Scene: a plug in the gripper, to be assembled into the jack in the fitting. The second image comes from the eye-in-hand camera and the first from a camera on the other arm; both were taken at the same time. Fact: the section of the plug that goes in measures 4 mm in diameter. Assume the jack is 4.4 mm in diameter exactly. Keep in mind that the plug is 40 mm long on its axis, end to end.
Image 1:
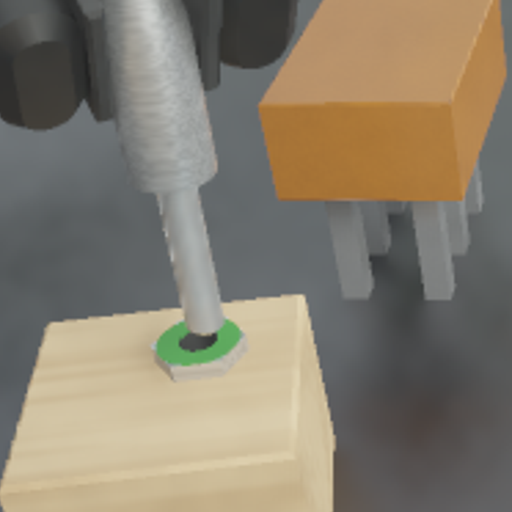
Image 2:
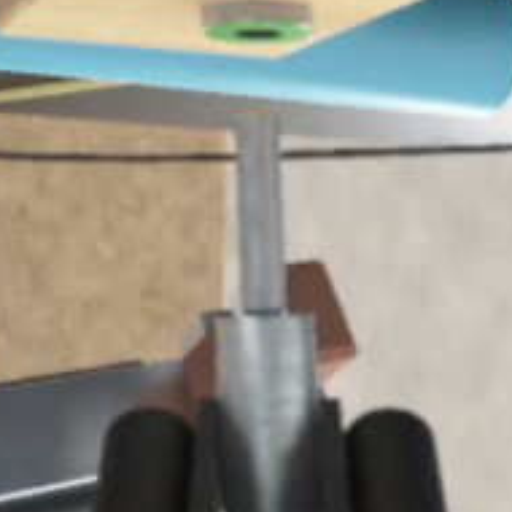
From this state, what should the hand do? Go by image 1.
Tilt the plug's tail end 2 degrees left, pivoting on its tip. Shift the plug 1 mm left and 7 mm farther from the camera. Then guide it straight in.
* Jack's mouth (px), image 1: (198, 340)
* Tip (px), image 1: (206, 327)
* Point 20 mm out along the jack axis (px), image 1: (154, 179)
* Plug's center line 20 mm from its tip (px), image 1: (168, 153)
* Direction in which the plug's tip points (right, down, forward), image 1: [0.03, 0.79, 0.61]
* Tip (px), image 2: (256, 111)
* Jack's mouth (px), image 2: (258, 33)
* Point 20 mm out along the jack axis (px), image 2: (257, 270)
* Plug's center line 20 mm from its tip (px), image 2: (265, 339)
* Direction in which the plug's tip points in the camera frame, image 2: [-0.04, -0.98, 0.21]
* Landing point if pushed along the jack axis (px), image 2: (256, 49)
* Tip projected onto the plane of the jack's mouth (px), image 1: (218, 372)
